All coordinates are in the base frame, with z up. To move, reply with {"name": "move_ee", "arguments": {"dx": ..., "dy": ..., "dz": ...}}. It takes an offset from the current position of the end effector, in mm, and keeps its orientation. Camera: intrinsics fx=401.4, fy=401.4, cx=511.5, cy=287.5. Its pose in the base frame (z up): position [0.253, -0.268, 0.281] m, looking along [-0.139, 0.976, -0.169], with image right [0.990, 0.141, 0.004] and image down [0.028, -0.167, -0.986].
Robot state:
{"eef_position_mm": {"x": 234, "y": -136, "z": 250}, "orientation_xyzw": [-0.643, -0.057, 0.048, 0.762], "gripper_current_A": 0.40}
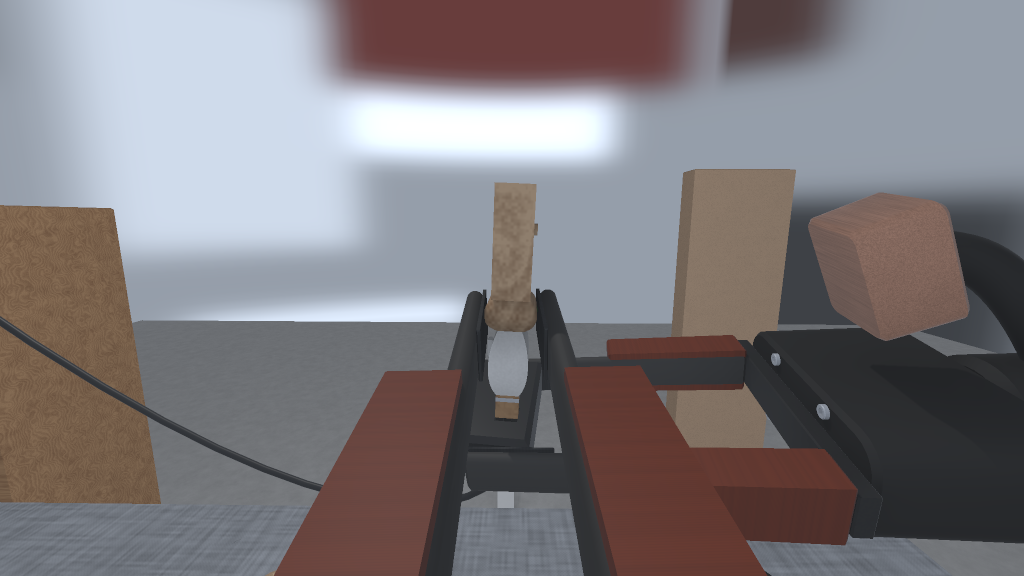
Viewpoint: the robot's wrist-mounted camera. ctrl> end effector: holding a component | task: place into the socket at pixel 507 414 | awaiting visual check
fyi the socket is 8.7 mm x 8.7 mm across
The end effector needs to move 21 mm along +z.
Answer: {"name": "move_ee", "arguments": {"dx": 0, "dy": 0, "dz": 21}}
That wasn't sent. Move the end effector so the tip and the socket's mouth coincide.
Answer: {"name": "move_ee", "arguments": {"dx": -2, "dy": 15, "dz": -8}}
